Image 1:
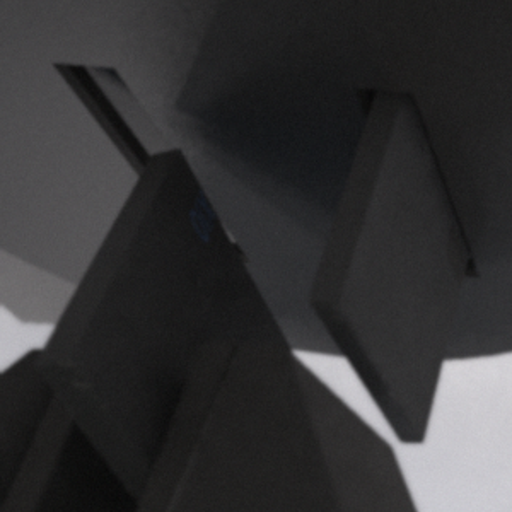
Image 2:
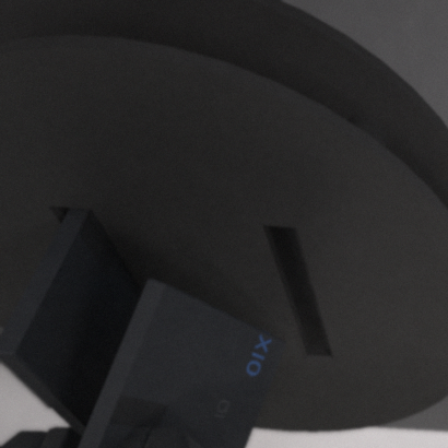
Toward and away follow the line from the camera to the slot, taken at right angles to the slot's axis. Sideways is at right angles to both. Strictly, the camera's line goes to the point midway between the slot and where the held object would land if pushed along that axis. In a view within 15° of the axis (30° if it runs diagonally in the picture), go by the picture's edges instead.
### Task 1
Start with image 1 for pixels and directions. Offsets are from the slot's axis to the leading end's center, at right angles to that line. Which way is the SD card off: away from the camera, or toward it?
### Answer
away
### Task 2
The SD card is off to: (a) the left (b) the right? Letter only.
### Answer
b
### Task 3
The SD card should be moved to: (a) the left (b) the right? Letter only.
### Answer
a
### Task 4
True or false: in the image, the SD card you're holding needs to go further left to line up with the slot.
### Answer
True
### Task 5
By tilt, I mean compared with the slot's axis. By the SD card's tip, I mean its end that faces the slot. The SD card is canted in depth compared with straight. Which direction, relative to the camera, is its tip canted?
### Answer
Away from the camera
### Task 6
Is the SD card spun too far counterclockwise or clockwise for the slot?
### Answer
Counterclockwise
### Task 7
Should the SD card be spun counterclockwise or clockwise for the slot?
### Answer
Clockwise
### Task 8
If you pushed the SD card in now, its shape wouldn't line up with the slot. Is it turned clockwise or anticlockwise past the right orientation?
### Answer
It's turned anticlockwise past it.
